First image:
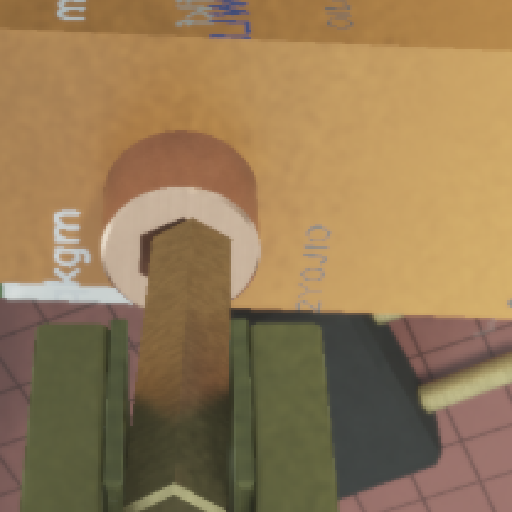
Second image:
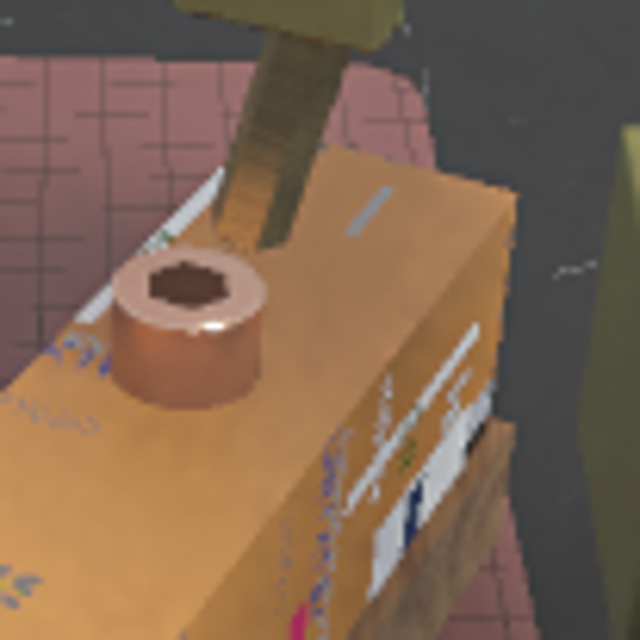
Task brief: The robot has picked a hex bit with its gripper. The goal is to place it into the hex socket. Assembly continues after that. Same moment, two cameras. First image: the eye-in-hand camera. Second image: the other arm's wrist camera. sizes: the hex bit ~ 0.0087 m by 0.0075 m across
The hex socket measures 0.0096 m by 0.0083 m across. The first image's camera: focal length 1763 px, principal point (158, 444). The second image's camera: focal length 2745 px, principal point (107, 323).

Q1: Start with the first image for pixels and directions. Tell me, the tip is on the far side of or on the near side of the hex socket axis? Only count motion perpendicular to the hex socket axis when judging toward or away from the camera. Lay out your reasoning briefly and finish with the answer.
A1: The first image: tip at (192, 257), hex socket at (180, 255)
The second image: tip at (246, 231), hex socket at (188, 285)
Let g be the gap along the axis, d the offset away from the first image's camera, and s the offset to the right in the first image
s ≈ 1.1 mm
In the first image it looks 0.1 mm out along the axis: 0.59 g + 0.8 d = 0.1
In the second image it looks 5.8 mm out along the axis: 0.84 g + 0.19 d - 0.5 s = 5.8
Solving: g = 9.0 mm, d = -6.5 mm
Final answer: Near side
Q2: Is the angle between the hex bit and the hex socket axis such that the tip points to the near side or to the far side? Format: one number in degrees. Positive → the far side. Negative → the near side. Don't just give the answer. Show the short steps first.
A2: If it were straight, the hex bit would be seen about 37° from end-on
It's seen about 25° from end-on
Its tail end leans 37 - 25 = 12° to the near side, so its tip points to the far side
Final answer: +12
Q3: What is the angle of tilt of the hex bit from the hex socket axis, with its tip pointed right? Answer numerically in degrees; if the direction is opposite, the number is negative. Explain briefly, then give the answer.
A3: Tip at (192, 257)
30 mm back along its center line: (182, 411)
If it were straight, that would be at (194, 473)
The difference has a component of 11.9 px left
At about 12.2 px/mm, that's 11.9 / 12.2 = 1.0 mm
Its tail end leans asin(1.0 / 30) = 2° that way, so its tip points right
Final answer: +2
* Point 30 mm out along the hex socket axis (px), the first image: (181, 456)
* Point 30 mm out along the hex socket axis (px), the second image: (202, 31)
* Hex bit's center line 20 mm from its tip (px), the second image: (300, 69)
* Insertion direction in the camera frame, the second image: [-0.03, 0.83, 0.55]
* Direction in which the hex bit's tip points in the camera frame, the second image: [-0.23, 0.78, 0.58]
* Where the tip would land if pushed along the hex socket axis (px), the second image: (241, 305)
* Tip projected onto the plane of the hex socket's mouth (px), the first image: (191, 202)
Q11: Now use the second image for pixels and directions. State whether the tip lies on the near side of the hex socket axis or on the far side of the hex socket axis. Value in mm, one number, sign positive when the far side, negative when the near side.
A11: -3.3
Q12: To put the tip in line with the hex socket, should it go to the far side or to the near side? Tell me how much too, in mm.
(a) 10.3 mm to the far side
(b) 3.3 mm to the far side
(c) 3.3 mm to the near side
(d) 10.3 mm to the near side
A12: b
